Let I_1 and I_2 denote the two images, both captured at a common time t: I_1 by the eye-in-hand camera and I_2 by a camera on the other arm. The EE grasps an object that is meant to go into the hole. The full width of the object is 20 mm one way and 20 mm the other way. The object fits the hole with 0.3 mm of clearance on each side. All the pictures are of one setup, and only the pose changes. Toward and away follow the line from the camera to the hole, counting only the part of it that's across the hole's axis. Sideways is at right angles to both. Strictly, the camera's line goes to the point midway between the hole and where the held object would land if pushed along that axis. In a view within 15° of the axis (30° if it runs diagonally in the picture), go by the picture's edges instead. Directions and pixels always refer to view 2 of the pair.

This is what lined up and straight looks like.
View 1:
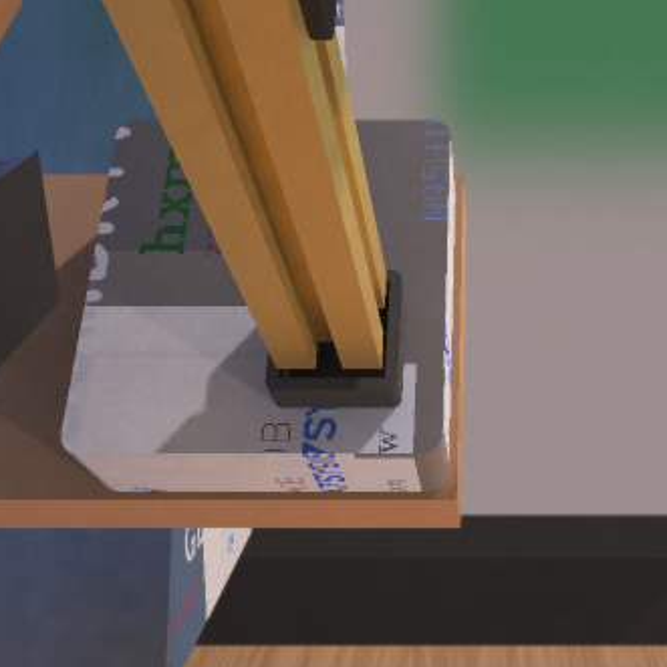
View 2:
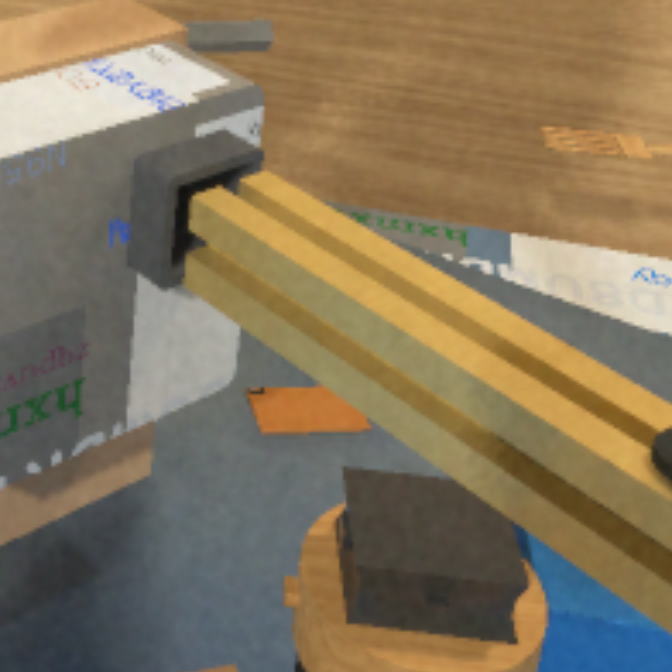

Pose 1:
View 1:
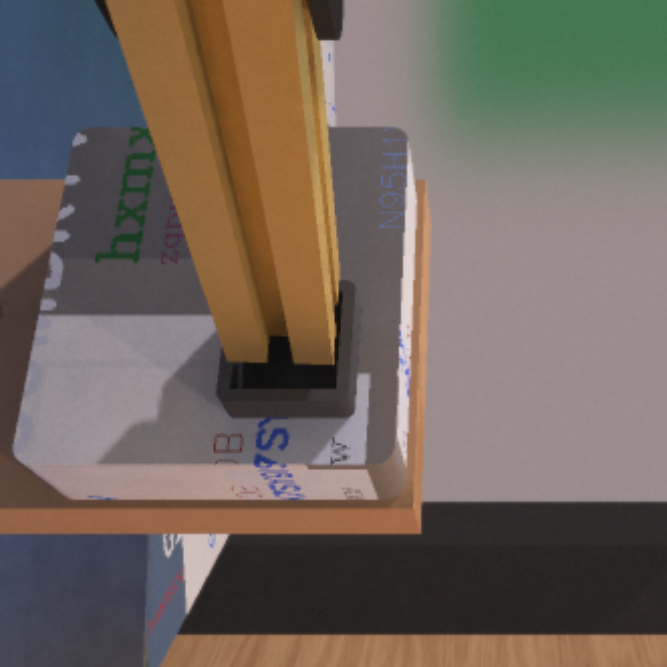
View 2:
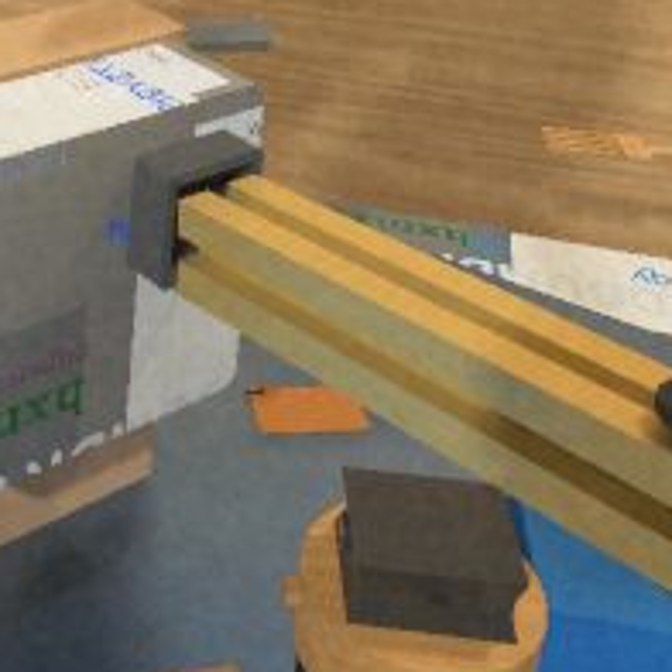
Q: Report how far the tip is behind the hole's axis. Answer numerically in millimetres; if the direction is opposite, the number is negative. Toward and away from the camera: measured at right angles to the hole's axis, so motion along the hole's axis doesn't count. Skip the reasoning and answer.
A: -2.5
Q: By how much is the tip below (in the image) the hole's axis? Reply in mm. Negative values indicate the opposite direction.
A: 2.0
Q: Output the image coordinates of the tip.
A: (216, 233)
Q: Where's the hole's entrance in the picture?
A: (212, 219)
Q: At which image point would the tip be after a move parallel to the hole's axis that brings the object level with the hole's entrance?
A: (200, 223)

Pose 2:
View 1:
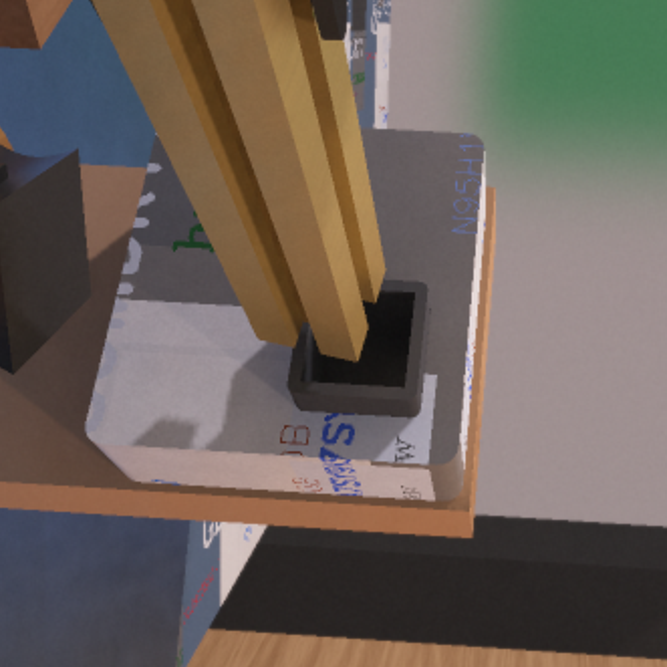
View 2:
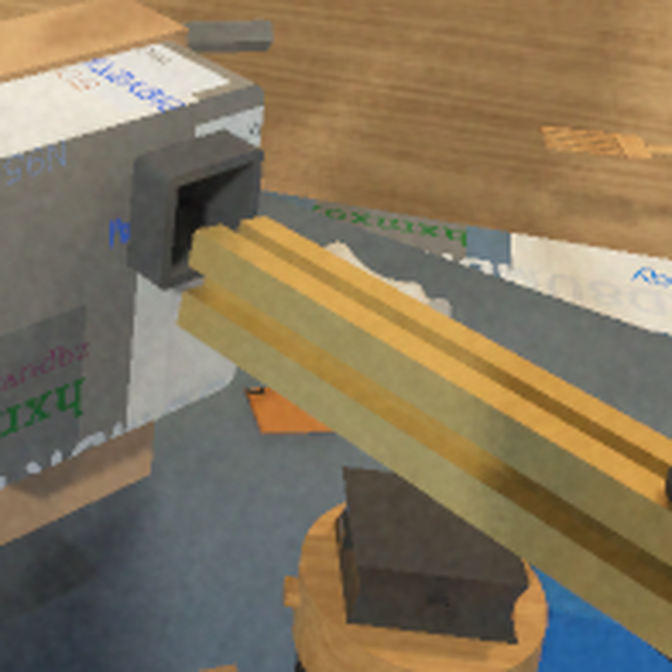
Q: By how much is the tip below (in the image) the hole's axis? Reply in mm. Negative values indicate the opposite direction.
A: 7.3
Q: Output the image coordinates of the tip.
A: (221, 269)
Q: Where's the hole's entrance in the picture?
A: (212, 219)
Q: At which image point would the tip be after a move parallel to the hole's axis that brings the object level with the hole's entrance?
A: (197, 253)
